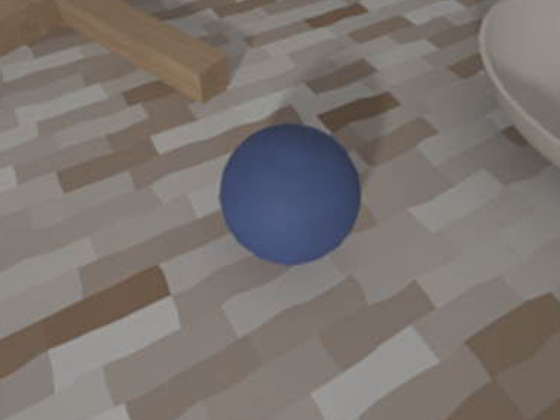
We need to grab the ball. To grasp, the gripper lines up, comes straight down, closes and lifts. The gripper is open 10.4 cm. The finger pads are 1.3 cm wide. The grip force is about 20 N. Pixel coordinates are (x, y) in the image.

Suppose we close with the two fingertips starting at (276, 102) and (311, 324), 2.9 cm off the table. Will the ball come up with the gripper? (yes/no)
yes
